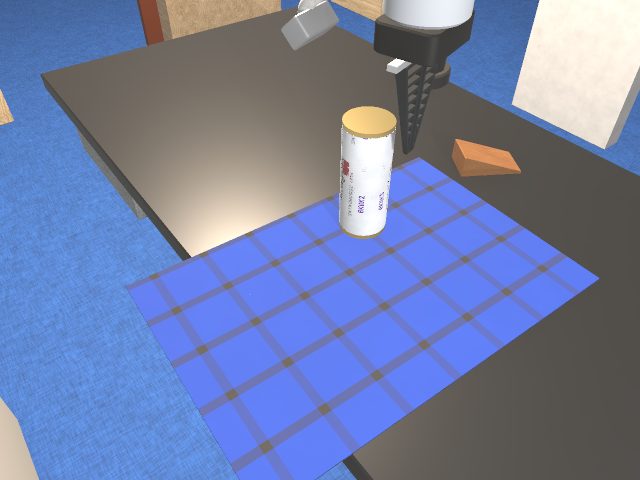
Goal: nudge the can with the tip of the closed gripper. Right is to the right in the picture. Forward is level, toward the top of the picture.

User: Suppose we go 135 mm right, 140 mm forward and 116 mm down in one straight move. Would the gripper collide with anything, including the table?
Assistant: Yes.
